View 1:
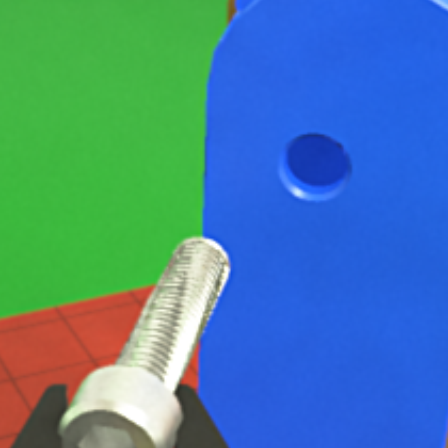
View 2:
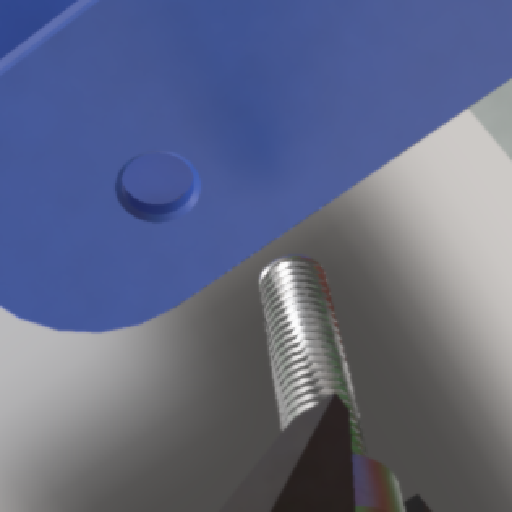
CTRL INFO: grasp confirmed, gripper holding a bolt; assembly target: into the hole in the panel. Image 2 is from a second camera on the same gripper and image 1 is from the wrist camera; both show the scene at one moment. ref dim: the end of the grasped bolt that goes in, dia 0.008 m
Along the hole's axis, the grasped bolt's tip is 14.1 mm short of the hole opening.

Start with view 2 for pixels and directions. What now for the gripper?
Move the bolt 14.2 mm left and 5.7 mm closer to the camera. Then slide it straight in.
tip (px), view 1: (201, 262)
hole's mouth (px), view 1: (314, 167)
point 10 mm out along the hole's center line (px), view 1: (303, 200)
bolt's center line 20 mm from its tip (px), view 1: (162, 342)
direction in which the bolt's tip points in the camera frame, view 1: [0.27, -0.53, 0.81]
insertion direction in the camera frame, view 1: [0.24, -0.53, 0.81]
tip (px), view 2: (292, 281)
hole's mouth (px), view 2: (158, 187)
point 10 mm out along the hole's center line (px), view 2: (160, 234)
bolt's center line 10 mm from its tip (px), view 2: (303, 336)
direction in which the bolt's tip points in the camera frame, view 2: [-0.14, -0.59, 0.80]
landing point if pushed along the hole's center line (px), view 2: (280, 213)
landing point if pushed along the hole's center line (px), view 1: (222, 214)
